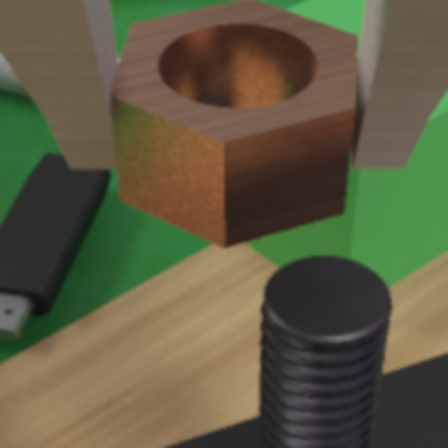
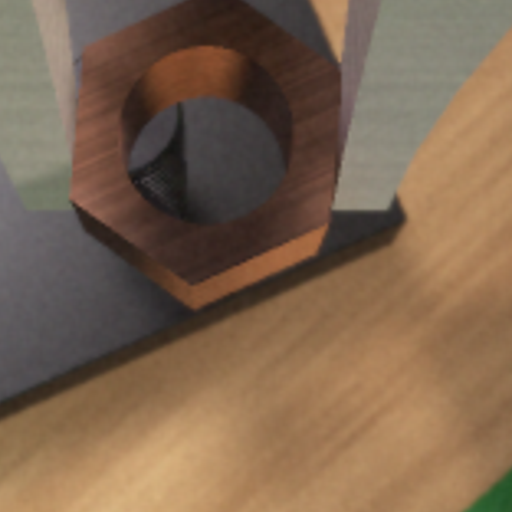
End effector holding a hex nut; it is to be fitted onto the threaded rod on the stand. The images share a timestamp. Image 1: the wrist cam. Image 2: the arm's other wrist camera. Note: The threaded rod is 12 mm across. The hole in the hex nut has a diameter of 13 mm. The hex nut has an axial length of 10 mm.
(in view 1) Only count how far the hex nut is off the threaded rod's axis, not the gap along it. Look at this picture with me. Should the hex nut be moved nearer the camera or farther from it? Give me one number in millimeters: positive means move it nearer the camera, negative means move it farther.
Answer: +7.5 mm

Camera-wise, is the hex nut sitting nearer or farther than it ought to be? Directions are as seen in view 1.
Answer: farther

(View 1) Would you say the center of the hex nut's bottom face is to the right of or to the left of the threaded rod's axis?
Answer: left

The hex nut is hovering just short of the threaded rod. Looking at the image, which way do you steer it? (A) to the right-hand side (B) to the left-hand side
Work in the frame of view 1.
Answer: A

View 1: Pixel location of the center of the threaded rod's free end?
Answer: (327, 294)

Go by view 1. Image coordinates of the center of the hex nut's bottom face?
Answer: (237, 171)

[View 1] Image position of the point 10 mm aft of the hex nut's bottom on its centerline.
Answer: (237, 66)

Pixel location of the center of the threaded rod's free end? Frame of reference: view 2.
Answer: (116, 109)

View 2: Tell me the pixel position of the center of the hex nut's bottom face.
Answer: (206, 176)

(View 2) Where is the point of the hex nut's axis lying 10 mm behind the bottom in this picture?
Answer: (206, 136)

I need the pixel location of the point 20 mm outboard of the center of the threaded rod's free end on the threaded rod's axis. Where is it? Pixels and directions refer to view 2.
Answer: (94, 10)

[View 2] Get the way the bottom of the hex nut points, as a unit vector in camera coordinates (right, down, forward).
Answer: [0.00, -0.03, 1.00]

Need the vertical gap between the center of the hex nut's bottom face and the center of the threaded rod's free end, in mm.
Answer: 7.2 mm

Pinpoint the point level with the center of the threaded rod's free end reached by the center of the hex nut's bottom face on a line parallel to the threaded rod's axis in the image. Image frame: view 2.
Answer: (206, 200)

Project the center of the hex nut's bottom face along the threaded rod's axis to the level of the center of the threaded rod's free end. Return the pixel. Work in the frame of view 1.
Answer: (237, 237)

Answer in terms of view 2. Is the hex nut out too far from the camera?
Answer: No

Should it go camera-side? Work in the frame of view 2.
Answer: No.

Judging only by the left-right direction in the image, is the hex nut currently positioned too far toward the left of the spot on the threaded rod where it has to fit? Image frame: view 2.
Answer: No
